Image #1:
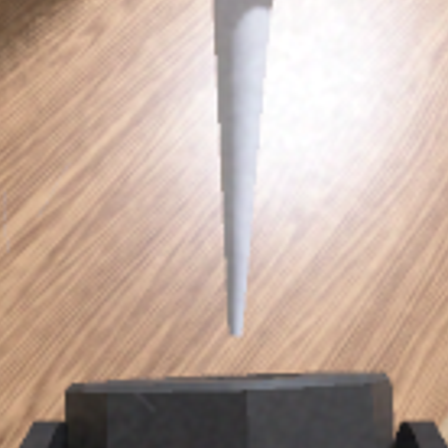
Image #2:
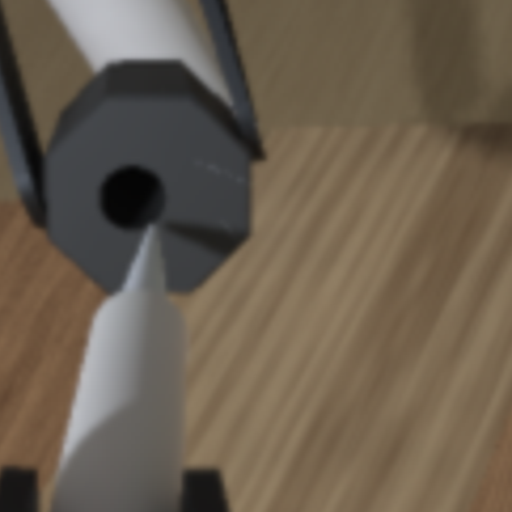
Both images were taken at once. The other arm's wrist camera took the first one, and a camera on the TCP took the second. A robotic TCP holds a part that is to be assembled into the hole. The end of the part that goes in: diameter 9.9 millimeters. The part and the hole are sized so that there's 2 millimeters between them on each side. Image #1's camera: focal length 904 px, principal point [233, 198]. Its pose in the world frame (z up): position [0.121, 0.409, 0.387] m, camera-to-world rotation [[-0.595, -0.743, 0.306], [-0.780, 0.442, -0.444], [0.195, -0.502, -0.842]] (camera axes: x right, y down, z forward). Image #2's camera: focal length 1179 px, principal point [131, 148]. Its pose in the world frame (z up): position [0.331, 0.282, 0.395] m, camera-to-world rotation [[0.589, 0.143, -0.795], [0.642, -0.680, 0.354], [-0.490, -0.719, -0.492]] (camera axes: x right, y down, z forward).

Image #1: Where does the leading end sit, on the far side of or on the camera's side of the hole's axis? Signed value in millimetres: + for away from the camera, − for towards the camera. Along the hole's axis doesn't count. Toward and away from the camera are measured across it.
6

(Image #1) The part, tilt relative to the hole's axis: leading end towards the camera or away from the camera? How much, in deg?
1 degree towards

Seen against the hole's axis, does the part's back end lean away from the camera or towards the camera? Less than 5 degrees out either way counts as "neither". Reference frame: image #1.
neither

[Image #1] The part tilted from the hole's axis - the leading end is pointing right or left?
left

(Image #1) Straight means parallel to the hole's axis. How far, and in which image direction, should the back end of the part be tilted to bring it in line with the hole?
3° to the left

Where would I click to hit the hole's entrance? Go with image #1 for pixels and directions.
[253, 376]

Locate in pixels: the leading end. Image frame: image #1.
[235, 336]

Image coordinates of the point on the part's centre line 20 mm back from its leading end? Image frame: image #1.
[238, 203]

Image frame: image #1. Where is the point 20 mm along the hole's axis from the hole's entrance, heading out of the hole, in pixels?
[248, 235]

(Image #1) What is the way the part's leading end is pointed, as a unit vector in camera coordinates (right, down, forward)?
[-0.02, 0.98, -0.18]

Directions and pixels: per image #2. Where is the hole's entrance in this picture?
[132, 198]

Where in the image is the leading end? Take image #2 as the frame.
[153, 229]

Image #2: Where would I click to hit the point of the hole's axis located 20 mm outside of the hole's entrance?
[131, 223]

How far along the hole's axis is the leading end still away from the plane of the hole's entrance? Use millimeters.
6 mm

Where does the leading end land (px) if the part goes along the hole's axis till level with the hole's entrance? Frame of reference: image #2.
[152, 222]

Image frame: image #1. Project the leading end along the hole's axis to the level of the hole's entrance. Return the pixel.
[236, 376]

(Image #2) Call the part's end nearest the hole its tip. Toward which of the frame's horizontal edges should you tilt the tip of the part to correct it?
Toward the bottom edge

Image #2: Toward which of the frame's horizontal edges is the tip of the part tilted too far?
Toward the top edge

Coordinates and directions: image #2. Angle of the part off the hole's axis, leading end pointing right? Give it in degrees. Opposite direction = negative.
3

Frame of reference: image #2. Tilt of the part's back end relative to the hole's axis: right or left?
left

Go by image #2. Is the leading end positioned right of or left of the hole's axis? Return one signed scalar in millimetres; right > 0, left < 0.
4

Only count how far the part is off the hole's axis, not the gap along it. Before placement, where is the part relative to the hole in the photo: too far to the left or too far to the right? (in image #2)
It's too far to the right.
